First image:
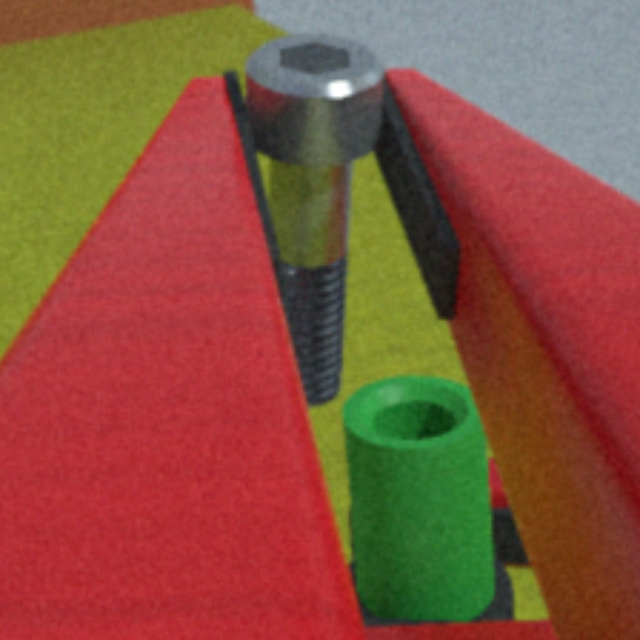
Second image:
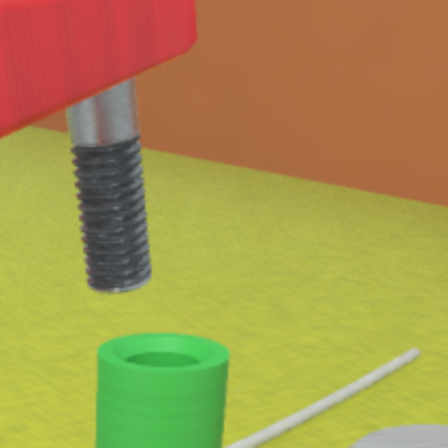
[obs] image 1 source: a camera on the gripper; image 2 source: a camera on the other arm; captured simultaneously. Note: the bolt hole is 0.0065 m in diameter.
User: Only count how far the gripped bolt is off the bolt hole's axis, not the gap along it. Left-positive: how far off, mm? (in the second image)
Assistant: 4.0 mm
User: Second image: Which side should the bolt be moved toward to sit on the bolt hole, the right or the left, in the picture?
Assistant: right
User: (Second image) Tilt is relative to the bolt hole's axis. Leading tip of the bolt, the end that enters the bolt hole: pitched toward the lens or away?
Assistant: Away
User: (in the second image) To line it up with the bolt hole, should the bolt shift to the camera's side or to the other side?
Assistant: the camera's side
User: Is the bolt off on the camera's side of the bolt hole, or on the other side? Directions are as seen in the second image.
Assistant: the other side
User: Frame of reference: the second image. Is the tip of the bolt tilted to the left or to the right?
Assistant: The tip is tilted to the right.
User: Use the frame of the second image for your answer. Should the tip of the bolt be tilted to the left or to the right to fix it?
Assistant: The tip should be tilted to the left.
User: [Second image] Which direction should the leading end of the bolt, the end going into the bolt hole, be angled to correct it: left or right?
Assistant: left
